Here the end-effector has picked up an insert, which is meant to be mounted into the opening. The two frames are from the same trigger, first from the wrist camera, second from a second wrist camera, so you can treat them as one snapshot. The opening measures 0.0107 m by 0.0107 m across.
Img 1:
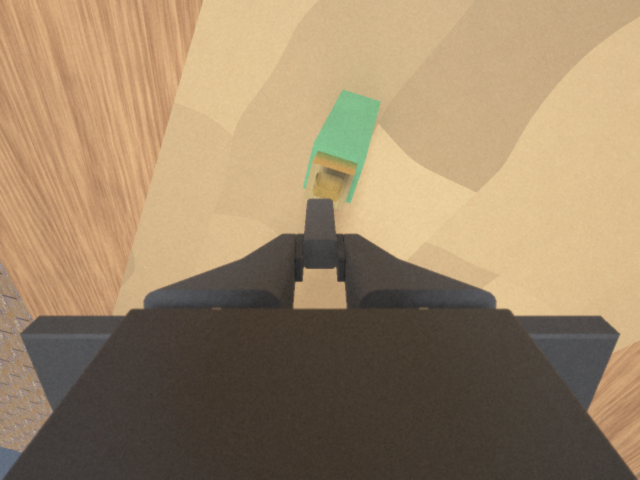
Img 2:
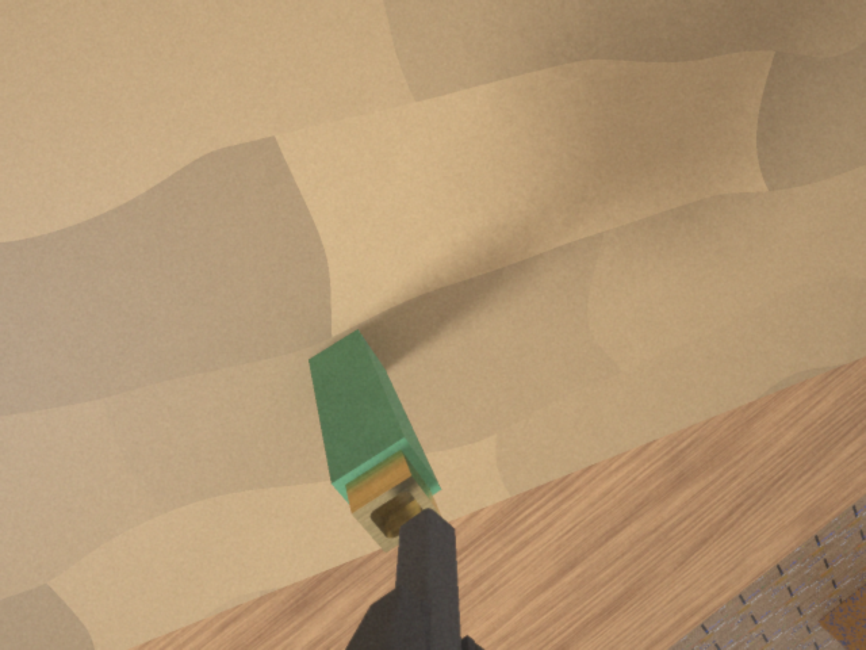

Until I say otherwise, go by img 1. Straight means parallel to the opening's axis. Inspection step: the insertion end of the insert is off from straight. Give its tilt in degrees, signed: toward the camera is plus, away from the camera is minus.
-15.4°

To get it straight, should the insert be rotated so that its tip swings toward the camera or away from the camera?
Toward the camera
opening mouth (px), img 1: [327, 187]
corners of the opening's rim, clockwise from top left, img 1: [317, 170], [345, 179], [337, 203], [310, 194]
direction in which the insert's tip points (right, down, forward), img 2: [0.00, -0.38, 0.92]
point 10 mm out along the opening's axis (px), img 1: [322, 201]
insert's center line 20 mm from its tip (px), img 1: [319, 233]

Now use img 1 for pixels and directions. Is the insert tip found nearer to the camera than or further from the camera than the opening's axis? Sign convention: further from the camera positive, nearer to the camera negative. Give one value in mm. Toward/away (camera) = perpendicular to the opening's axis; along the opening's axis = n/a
5.1

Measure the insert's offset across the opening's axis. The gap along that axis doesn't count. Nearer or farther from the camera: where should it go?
nearer
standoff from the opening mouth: 8.6 mm
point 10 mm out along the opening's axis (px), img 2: [409, 548]
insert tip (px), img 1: [319, 210]
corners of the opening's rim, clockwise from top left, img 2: [366, 514], [407, 488], [428, 516], [389, 541]

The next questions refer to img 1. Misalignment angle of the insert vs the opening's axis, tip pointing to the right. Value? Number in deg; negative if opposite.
-7.4
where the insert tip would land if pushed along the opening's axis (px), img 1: [324, 198]

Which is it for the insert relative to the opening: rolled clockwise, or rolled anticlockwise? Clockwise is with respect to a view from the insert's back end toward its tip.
anticlockwise

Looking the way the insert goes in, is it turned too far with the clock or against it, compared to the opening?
Against it
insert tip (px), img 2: [427, 530]
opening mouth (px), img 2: [398, 515]
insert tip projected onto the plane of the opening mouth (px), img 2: [417, 503]
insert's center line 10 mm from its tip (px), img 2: [427, 567]
